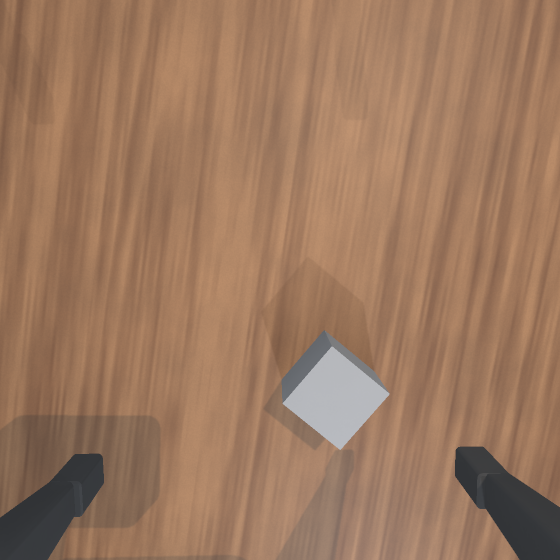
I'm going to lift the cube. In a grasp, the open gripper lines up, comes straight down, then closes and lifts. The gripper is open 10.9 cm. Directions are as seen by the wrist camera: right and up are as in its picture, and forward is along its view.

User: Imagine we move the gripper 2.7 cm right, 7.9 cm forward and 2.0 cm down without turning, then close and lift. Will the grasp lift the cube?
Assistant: No

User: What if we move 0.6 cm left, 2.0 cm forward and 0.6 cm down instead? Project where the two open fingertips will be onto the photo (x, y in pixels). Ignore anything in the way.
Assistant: (106, 464) and (416, 459)

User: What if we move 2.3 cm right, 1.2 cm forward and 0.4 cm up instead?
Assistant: (187, 442) and (510, 435)

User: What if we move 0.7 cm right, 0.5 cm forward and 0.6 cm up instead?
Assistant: (132, 443) and (470, 436)
